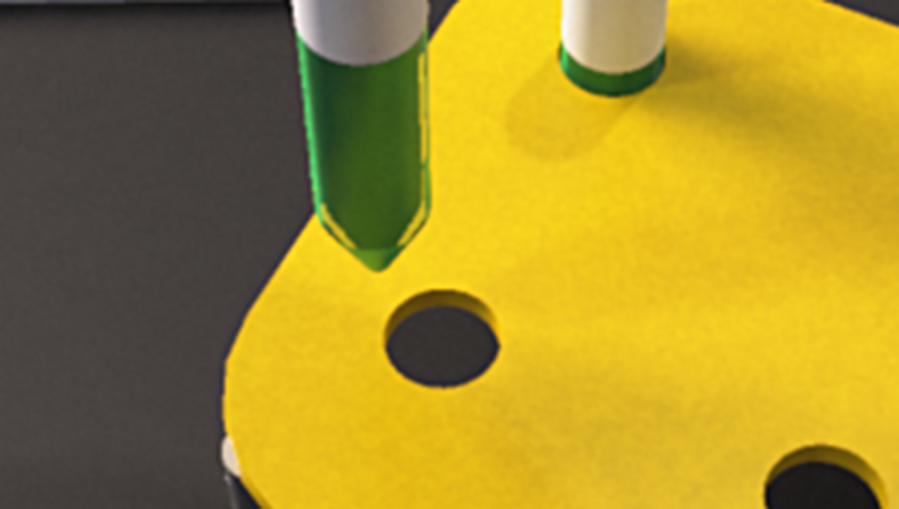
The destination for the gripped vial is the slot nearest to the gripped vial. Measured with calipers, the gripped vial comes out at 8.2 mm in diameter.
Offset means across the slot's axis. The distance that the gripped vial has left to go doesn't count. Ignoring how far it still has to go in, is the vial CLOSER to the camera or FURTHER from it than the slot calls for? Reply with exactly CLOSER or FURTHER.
FURTHER
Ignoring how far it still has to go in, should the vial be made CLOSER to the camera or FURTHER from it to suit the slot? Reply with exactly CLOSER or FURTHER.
CLOSER
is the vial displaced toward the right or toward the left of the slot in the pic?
toward the left
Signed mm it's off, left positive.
4.4 mm
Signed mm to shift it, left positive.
-4.4 mm
